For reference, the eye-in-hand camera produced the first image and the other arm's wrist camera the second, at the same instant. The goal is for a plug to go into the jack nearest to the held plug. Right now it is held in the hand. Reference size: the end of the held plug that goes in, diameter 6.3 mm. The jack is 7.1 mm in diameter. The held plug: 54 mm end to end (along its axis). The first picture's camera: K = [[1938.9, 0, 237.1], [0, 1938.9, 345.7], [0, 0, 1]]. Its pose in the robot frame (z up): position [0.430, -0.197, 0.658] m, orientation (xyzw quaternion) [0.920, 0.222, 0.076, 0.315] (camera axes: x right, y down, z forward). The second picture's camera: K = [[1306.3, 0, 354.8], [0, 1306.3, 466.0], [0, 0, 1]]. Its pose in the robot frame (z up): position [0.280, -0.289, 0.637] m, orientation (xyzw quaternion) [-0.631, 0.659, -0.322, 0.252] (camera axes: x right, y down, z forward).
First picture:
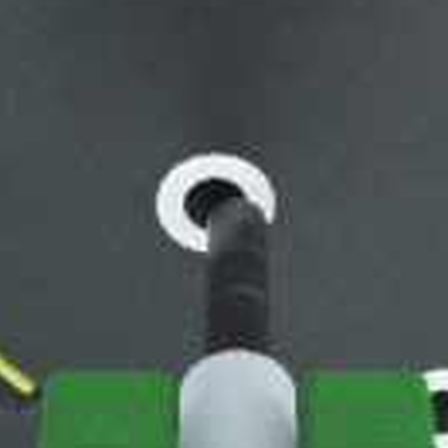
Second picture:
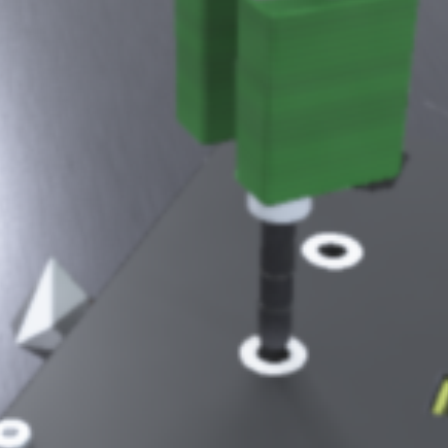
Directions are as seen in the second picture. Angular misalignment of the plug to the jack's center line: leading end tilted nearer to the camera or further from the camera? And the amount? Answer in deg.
0°

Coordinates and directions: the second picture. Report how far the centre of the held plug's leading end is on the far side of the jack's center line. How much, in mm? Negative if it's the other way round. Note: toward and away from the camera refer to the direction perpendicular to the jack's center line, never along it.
3

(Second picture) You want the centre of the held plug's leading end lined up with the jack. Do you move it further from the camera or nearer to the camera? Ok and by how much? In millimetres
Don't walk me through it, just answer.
Nearer, 3 mm

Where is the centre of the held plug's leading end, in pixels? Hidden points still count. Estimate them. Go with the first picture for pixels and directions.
(237, 218)

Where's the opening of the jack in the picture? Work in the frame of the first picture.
(215, 204)

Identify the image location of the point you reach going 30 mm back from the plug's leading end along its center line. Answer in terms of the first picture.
(237, 396)

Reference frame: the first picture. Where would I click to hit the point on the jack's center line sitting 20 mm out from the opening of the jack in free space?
(213, 317)

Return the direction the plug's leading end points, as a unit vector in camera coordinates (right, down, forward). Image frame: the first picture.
[0.00, -0.61, 0.79]

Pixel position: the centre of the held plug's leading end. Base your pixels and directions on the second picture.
(274, 342)

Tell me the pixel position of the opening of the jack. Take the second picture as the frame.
(273, 353)

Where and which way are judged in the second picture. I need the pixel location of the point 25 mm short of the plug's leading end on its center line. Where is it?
(278, 230)

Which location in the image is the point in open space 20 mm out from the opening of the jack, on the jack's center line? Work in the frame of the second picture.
(276, 264)

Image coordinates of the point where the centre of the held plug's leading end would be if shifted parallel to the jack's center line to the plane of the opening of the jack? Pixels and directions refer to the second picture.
(273, 345)

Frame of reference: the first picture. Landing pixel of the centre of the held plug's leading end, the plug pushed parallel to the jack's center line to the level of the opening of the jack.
(237, 215)

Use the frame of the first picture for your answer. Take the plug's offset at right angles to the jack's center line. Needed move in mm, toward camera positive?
1 mm

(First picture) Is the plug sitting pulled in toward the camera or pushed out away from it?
Pushed out away from the camera, 1 mm.
